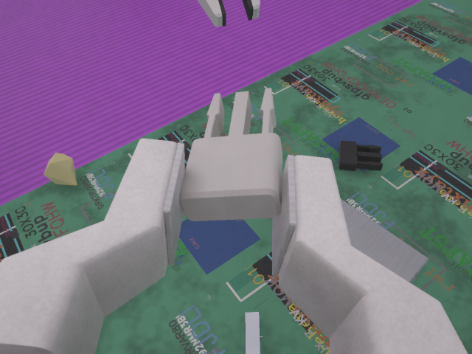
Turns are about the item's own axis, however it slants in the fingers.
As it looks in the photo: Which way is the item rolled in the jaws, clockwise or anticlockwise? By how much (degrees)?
Anticlockwise, 16 degrees
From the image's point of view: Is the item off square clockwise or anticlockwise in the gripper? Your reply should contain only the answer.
Anticlockwise
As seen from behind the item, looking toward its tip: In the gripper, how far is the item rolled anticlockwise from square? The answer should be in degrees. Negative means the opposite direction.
16
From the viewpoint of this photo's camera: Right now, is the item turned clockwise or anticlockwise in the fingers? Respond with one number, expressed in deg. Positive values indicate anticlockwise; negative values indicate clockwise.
16
